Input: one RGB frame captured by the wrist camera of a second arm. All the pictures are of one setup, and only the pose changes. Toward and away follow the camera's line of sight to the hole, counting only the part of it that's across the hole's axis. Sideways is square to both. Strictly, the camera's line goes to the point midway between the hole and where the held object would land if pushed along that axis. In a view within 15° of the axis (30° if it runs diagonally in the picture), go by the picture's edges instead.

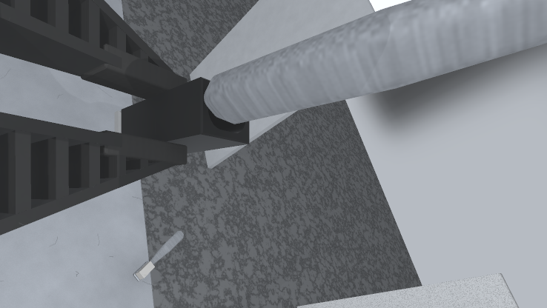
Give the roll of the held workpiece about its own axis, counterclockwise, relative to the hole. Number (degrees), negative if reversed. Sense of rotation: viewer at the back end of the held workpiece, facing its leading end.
-32
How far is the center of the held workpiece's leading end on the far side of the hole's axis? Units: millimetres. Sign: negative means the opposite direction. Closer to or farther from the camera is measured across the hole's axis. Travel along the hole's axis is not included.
-4.3
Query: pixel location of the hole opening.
(228, 112)
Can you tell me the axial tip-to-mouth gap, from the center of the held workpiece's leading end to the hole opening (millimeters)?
0.1 mm

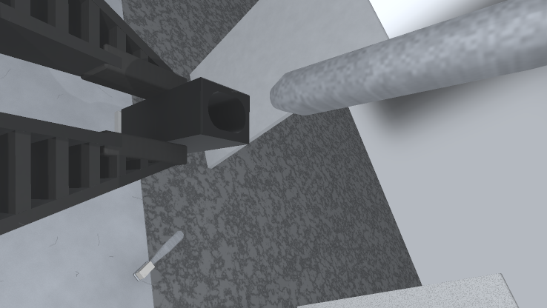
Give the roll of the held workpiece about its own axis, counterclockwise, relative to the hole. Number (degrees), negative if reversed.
0
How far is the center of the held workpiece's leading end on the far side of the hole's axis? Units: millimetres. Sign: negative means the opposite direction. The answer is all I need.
0.0
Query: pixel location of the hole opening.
(228, 112)
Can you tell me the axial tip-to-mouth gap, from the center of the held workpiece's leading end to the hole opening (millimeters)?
14.4 mm

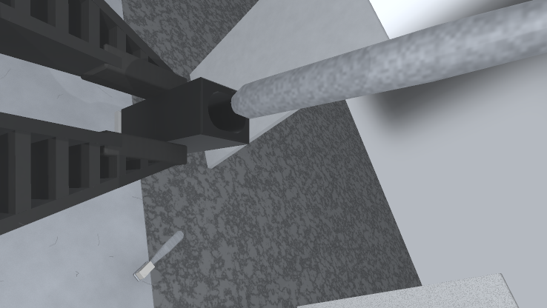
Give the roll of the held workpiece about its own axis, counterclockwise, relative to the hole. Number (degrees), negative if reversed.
25
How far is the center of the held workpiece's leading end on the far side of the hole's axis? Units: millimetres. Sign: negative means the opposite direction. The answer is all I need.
-0.5
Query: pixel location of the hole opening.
(228, 112)
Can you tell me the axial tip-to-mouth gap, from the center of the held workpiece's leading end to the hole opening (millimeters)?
4.8 mm

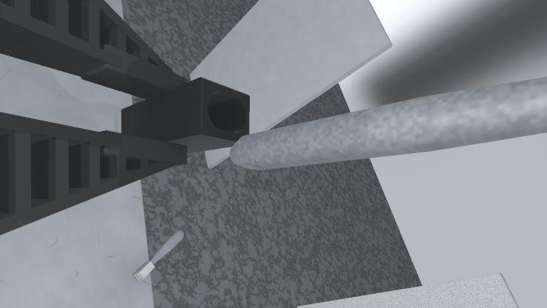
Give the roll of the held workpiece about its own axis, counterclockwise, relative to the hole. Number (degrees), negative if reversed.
0
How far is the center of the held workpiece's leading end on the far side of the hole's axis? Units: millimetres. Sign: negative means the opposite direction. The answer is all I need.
-3.1
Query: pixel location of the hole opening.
(228, 112)
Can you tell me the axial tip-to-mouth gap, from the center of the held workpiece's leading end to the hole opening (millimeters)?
4.0 mm

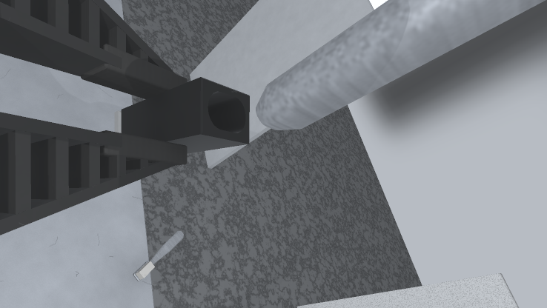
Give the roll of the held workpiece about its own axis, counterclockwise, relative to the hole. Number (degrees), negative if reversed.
-4
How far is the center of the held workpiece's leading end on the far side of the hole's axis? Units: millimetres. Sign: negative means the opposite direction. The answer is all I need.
-9.6
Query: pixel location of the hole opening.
(228, 112)
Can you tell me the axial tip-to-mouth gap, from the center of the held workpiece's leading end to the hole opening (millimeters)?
17.0 mm
